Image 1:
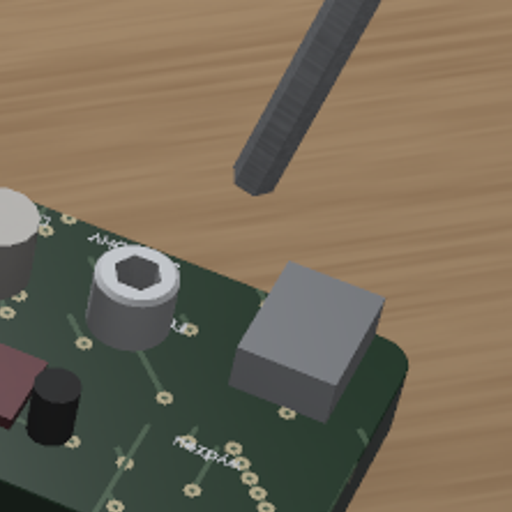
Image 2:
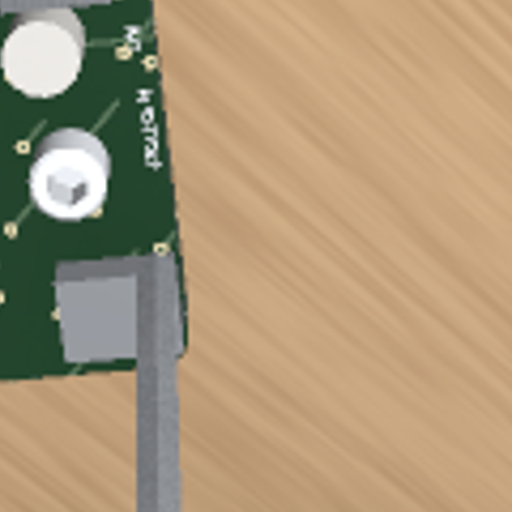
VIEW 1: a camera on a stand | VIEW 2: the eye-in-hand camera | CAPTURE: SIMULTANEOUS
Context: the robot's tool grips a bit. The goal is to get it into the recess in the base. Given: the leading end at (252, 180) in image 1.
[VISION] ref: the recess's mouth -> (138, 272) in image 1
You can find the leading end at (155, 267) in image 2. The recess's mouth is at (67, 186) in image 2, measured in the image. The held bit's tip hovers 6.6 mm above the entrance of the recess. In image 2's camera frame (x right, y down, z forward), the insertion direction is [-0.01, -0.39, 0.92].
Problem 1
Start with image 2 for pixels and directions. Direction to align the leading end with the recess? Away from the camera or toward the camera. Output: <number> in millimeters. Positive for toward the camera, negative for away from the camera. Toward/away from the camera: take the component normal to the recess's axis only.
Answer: 4
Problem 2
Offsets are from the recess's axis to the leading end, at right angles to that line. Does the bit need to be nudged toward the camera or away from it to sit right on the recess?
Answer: Toward it
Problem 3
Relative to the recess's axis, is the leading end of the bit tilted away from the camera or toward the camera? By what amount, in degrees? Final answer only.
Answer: Toward, 11°
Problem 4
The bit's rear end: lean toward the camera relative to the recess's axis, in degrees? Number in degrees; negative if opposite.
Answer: -11
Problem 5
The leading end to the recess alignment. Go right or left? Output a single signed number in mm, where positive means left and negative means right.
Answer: 8
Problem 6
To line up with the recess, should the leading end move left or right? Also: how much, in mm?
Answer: Left, 8 mm
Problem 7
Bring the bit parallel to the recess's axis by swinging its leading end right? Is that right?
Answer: Yes
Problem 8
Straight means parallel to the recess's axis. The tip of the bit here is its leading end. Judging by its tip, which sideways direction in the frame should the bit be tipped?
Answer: Right
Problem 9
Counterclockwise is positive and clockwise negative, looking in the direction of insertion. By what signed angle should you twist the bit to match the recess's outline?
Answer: +6°
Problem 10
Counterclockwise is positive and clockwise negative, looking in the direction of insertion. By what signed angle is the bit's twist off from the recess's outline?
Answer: -6°
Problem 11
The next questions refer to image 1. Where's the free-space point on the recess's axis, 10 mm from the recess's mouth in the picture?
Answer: (156, 180)
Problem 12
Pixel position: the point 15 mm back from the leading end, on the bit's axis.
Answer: (324, 51)
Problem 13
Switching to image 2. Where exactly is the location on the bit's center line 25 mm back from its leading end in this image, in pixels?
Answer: (158, 473)
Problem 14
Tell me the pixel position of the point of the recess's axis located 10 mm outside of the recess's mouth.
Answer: (58, 232)
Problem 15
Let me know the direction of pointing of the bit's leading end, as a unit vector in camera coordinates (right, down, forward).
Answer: [-0.03, -0.57, 0.82]
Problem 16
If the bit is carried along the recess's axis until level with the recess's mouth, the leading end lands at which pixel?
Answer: (156, 236)
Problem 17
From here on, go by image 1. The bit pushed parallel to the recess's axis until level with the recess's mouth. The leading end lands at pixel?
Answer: (238, 241)
